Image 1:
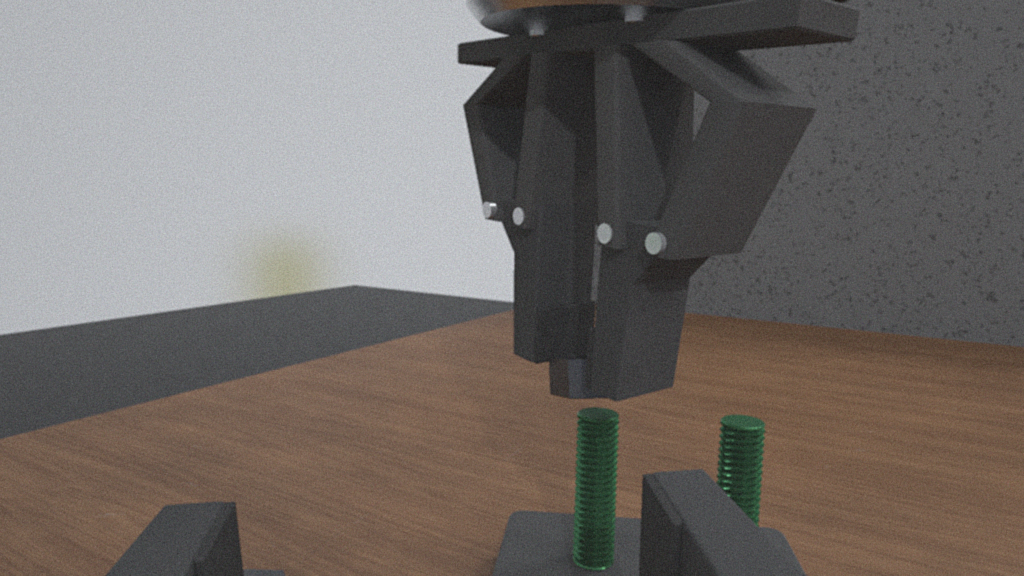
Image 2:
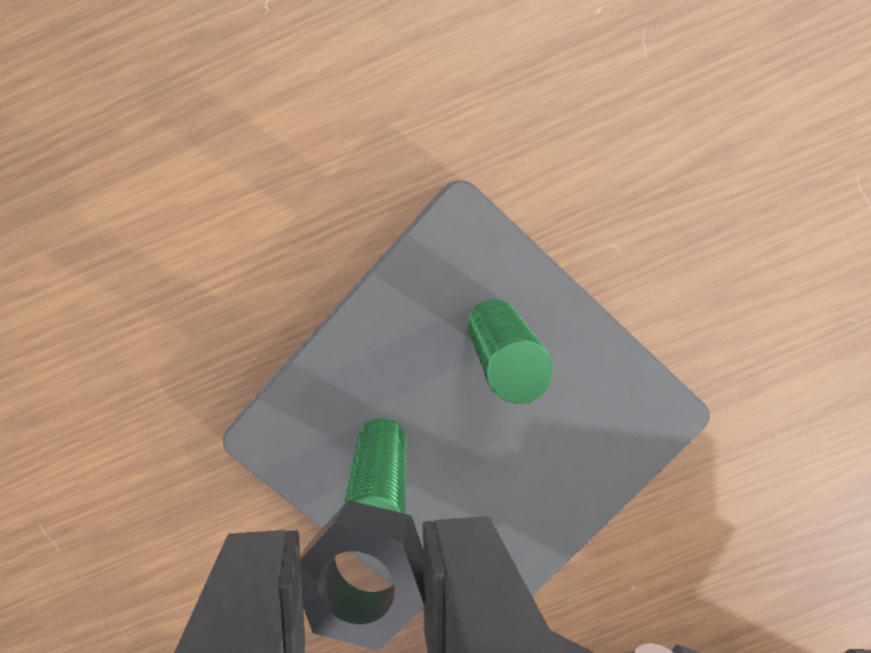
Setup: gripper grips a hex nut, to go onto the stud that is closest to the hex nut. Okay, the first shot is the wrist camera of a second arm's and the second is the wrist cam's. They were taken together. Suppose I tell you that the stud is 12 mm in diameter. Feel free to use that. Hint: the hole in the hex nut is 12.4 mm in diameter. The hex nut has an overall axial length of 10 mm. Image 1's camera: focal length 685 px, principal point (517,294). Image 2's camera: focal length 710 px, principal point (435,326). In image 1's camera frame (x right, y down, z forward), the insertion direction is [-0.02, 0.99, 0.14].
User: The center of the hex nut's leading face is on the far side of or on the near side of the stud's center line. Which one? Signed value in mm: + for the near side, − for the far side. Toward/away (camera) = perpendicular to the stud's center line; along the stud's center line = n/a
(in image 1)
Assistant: 1.9
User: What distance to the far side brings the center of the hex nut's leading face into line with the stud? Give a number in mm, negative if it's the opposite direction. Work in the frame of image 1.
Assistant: 1.9
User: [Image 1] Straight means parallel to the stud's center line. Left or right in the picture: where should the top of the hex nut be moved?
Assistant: Right
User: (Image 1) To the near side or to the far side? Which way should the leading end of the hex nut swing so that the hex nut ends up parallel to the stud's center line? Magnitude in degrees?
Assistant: far side, 9°
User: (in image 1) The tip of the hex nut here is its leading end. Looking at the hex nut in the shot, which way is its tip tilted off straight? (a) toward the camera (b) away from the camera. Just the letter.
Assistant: a
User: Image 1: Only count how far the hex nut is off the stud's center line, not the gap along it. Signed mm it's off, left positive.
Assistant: 2.2 mm
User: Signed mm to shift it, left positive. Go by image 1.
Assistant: -2.2 mm
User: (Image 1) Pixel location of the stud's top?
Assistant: (598,413)
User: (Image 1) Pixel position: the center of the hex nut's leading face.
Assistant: (590,394)
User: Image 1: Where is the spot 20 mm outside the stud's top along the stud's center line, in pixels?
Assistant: (600,341)
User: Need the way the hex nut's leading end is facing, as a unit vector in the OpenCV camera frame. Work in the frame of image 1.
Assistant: [0.03, 1.00, -0.02]
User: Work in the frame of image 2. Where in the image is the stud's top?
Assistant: (372,526)
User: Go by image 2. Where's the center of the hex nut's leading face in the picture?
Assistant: (370,558)
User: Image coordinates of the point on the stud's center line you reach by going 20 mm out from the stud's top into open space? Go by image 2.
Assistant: (364,588)
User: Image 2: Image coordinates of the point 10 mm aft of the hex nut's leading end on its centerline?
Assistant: (356,587)
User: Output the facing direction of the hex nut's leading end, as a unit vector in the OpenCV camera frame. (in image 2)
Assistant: [0.13, -0.15, 0.98]
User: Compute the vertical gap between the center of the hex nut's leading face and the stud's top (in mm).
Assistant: 5.9 mm
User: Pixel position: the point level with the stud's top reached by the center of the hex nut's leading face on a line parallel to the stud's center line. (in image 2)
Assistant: (371,541)
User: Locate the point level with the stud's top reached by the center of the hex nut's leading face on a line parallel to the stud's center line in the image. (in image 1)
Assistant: (590,414)
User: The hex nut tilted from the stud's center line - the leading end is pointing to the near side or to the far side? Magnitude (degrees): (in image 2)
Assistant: far side, 2°
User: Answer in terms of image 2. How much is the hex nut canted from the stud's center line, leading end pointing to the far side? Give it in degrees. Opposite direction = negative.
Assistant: 2
